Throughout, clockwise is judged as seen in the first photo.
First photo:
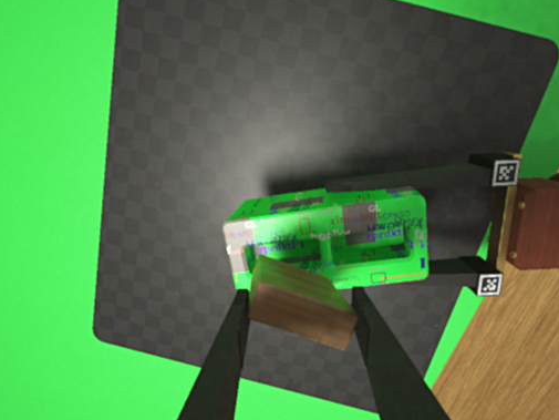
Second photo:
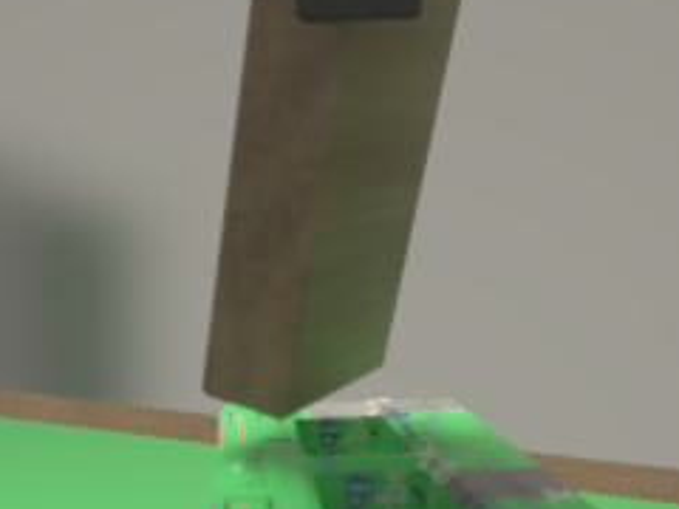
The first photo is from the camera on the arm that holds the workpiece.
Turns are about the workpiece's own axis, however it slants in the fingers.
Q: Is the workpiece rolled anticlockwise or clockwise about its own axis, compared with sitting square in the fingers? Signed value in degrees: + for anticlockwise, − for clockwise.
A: -21.5
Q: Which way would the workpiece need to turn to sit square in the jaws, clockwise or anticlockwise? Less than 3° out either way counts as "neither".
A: anticlockwise
